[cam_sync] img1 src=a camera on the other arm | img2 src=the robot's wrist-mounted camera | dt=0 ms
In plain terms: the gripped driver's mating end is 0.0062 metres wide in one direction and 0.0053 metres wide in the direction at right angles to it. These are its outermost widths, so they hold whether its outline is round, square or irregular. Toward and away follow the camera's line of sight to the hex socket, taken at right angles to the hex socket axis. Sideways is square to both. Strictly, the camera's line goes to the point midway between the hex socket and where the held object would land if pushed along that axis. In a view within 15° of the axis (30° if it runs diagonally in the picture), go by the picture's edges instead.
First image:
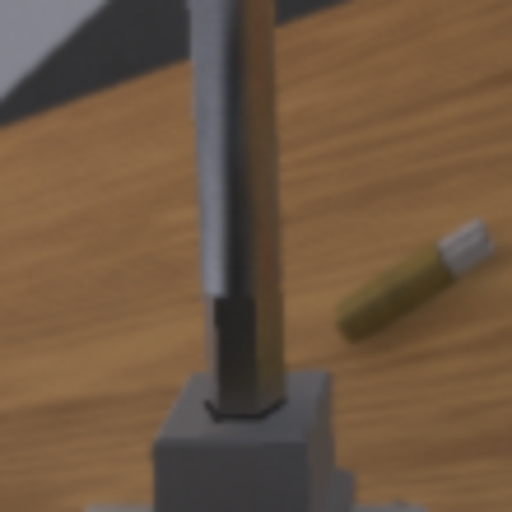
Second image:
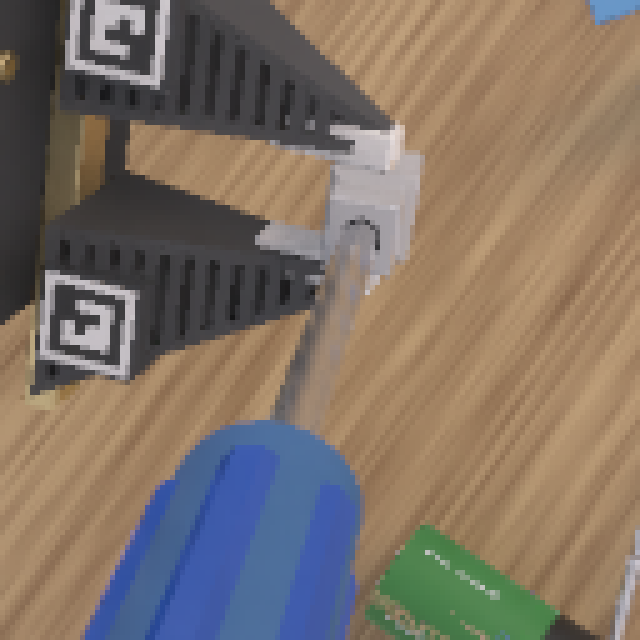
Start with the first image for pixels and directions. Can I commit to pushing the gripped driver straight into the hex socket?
Yes. It's lined up and straight, so guide it straight in.
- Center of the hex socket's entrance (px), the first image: (246, 402)
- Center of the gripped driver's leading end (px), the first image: (247, 401)
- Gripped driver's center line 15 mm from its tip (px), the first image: (240, 218)
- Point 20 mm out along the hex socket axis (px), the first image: (236, 157)
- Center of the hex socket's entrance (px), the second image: (360, 237)
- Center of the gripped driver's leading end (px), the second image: (359, 238)
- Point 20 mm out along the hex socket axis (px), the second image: (342, 289)
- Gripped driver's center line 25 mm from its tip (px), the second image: (336, 305)
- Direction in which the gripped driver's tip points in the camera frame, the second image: [-0.01, -0.28, 0.96]
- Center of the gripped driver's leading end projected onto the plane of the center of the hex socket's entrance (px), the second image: (359, 238)
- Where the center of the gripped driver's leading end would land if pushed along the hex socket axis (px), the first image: (247, 403)
